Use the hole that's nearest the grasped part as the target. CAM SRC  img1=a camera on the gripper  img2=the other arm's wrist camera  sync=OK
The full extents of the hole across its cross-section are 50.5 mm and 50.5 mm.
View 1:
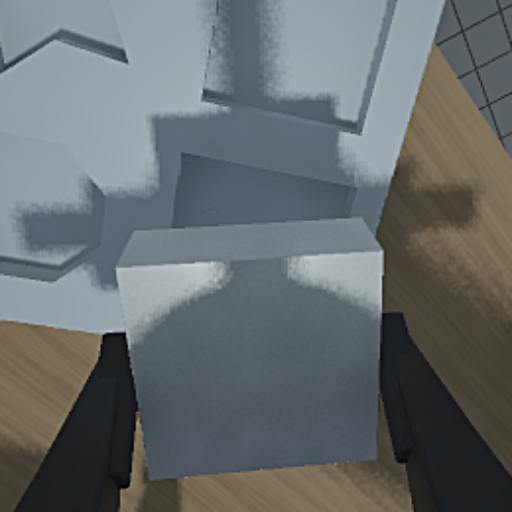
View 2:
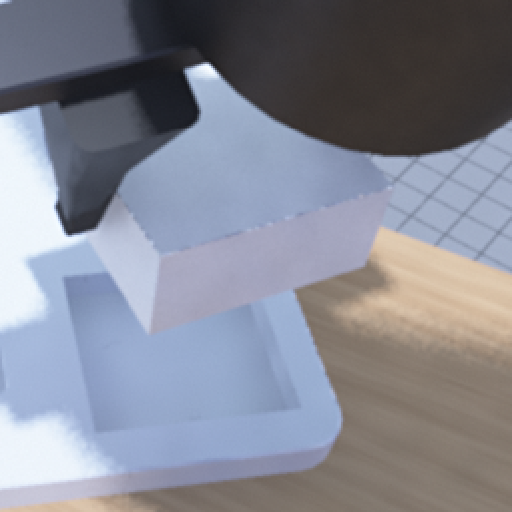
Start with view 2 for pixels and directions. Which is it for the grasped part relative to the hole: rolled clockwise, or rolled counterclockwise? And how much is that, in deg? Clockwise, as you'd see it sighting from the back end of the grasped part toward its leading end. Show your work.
Across its leading end, its midline runs from [96, 253] to [299, 194]
Matched to the hole, that would run from [87, 233] to [311, 212]
So it's rolled about 14° counterclockwise
Final answer: 14° counterclockwise
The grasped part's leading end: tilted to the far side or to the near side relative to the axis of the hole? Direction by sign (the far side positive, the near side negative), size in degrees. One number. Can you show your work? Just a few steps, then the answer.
Leading end at [201, 222]
20 mm back along its center line: [215, 143]
If it were straight, that would be at [216, 145]
The difference has a component of 2.5 px to the far side
At about 3.35 px/mm, that's 2.5 / 3.35 = 0.7 mm
Its back end leans asin(0.7 / 20) = 2° that way, so its leading end points to the near side
Final answer: -2
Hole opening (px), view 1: [254, 251]
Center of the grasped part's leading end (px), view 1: [255, 324]
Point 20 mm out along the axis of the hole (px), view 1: [255, 281]
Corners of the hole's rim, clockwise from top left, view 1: [181, 152], [357, 187], [316, 336], [157, 311]
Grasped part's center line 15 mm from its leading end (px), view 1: [258, 358]
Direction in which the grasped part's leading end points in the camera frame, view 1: [-0.09, -0.37, 0.93]
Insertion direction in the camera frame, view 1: [-0.08, -0.40, 0.91]
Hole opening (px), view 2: [176, 339]
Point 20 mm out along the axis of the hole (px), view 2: [186, 284]
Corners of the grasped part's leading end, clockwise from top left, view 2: [50, 181], [243, 129], [363, 267], [149, 335]
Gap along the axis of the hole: 40.3 mm
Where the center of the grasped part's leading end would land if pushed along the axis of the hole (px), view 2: [177, 343]
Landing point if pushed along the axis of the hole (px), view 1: [253, 255]
